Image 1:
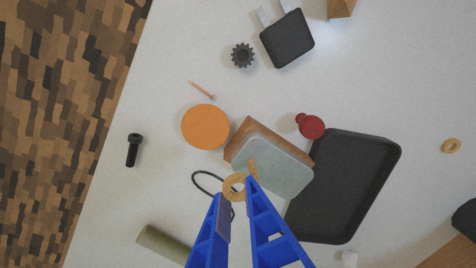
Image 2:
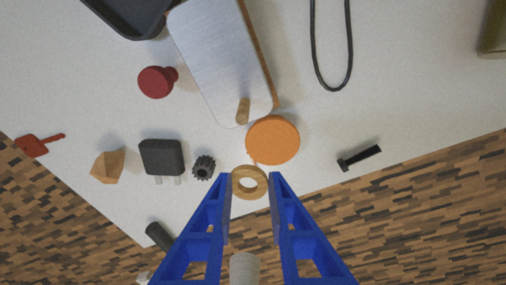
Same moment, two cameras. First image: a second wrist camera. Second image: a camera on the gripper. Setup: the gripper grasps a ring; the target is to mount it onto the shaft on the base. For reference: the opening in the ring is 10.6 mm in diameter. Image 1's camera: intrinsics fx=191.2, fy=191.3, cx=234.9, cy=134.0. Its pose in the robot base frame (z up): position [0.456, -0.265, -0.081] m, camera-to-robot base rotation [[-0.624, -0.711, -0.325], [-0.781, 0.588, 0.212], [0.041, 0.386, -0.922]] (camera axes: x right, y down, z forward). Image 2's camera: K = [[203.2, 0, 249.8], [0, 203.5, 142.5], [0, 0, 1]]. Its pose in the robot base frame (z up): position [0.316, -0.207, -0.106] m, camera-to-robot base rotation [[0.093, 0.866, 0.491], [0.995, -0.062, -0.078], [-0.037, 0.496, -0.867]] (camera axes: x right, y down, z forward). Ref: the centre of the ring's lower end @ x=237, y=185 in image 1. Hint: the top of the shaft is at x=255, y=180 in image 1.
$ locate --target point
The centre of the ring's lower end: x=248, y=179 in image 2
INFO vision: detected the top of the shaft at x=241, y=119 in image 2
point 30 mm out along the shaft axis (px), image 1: x=260, y=206
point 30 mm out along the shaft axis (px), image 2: x=236, y=145
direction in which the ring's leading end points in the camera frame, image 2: [0.13, -0.49, 0.86]
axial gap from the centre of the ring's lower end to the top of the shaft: 27.1 mm
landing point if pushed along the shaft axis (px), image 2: x=250, y=152
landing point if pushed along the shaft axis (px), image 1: x=235, y=164
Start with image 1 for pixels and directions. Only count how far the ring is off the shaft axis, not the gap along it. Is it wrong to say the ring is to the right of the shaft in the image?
Yes
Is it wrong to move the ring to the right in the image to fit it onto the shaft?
No
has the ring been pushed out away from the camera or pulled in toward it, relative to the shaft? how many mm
pulled in toward the camera, 18.6 mm
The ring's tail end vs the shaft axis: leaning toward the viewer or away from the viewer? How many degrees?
toward, 2.3 degrees
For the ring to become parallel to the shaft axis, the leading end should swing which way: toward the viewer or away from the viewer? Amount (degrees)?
toward, 2.3 degrees
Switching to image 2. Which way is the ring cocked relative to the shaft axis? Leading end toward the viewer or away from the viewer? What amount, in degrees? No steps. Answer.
toward, 0.7 degrees
